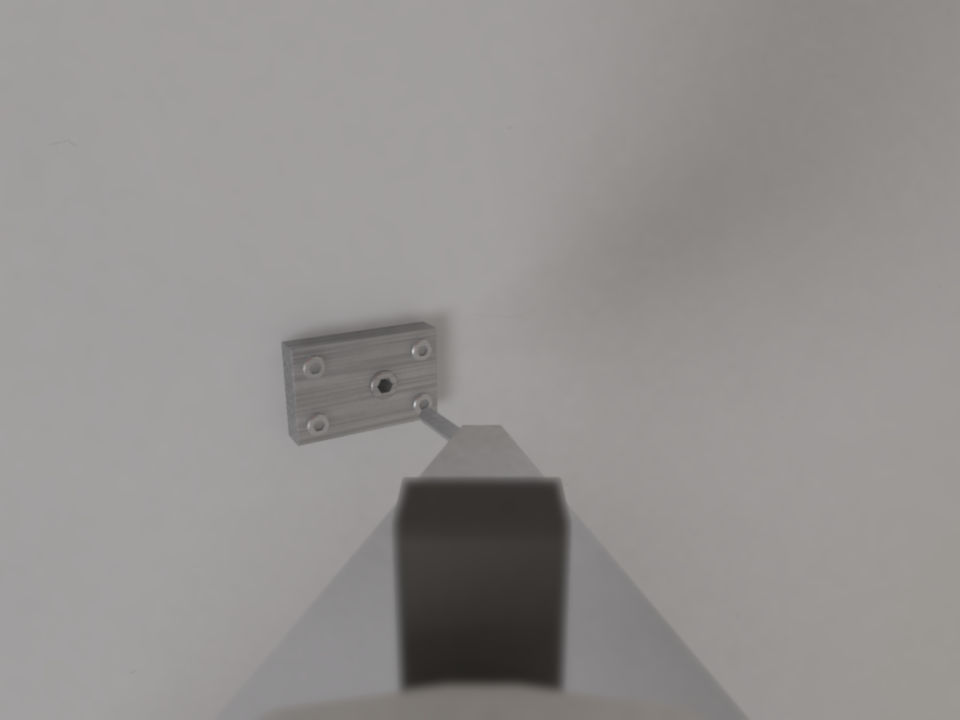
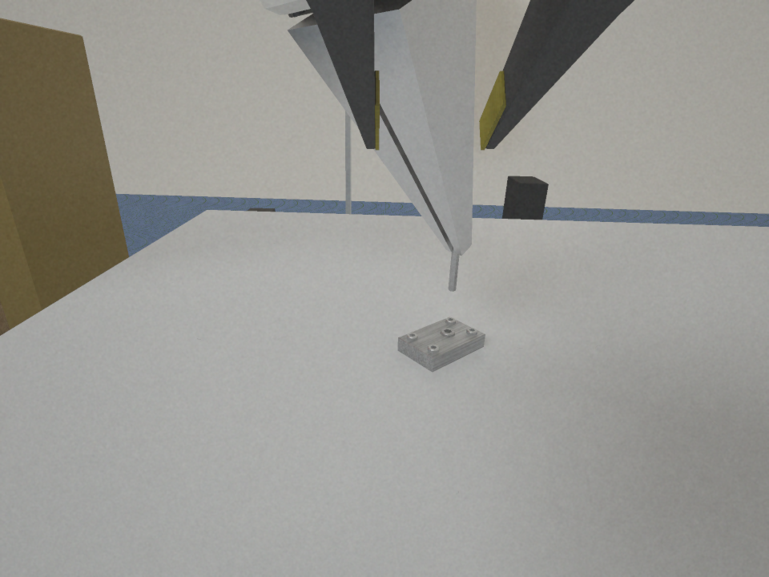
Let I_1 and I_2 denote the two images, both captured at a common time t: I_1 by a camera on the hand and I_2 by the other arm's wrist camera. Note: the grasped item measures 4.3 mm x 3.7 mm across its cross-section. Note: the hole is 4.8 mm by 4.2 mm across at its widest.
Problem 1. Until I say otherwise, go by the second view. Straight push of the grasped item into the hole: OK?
Yes. It's lined up and straight, so guide it straight in.
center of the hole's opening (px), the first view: (385, 385)
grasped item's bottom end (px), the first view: (425, 414)
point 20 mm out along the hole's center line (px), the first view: (416, 408)
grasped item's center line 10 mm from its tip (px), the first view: (444, 427)
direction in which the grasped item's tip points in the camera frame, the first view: [-0.51, -0.25, 0.82]
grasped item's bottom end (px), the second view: (451, 290)
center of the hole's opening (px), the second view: (447, 331)
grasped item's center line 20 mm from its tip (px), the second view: (455, 255)
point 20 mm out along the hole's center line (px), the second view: (451, 298)
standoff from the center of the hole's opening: 25 mm
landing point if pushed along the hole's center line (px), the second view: (447, 331)
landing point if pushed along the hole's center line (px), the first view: (385, 385)
